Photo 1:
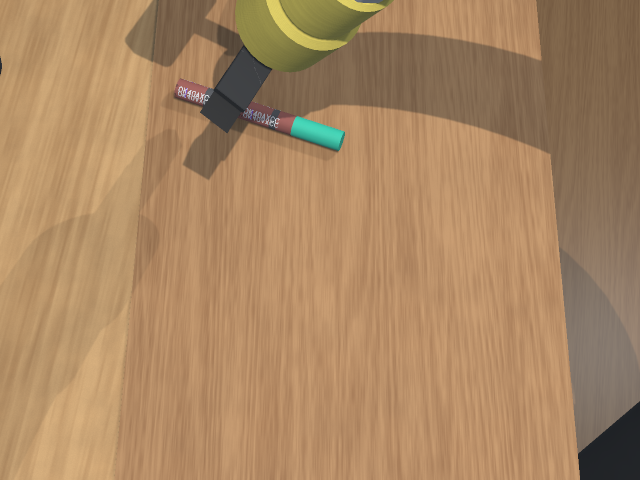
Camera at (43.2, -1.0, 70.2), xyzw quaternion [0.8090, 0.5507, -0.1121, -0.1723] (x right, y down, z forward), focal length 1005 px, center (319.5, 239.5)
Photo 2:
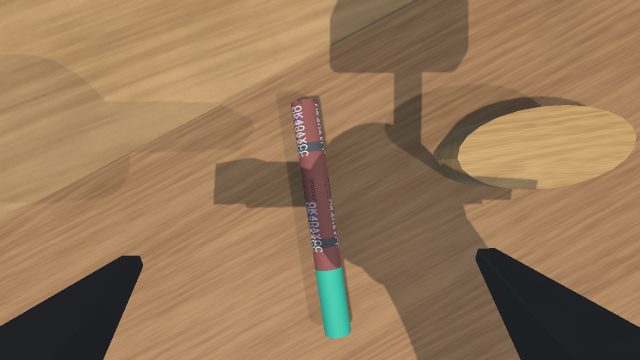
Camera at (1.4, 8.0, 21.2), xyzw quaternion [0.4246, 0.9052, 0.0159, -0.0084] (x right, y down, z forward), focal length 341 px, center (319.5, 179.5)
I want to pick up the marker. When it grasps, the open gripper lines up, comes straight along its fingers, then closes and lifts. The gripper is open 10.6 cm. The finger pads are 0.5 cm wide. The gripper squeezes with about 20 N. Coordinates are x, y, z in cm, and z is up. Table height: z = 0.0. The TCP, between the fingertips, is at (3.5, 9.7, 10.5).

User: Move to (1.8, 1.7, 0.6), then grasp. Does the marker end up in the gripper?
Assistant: No

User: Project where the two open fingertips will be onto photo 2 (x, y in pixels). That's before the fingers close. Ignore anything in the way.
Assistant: (134, 110) and (312, 109)

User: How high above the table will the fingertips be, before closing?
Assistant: 0.6 cm

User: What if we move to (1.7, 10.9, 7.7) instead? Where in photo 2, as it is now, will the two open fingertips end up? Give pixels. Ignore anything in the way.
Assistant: (226, 226) and (491, 221)

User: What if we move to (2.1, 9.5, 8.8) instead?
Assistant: (183, 215) and (472, 210)
